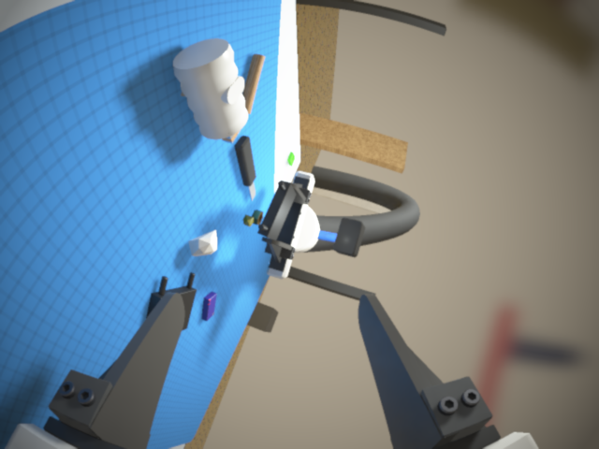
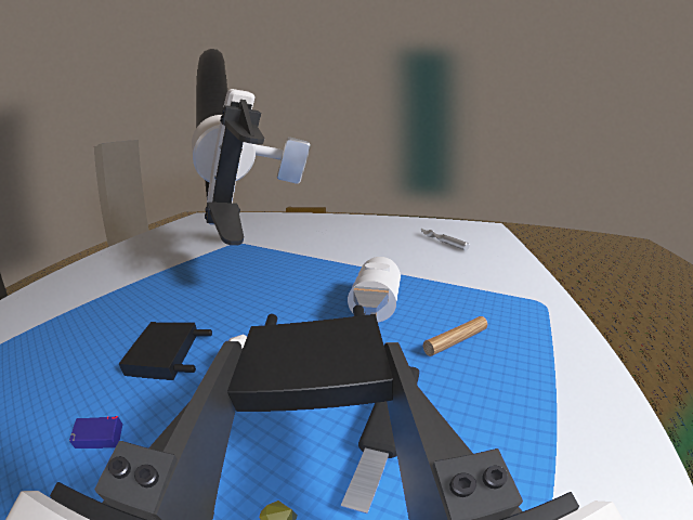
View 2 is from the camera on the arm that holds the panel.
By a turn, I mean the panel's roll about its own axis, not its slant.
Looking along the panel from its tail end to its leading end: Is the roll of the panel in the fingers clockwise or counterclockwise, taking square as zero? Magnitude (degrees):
Counterclockwise, 7 degrees
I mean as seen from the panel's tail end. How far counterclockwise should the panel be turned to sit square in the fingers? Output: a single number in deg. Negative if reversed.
-7
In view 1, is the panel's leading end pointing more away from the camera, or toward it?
Toward
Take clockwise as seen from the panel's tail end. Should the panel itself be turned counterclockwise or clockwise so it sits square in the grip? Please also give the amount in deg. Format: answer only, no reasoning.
Clockwise, 7 degrees
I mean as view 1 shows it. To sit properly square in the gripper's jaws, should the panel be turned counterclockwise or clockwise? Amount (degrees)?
Counterclockwise, 7 degrees
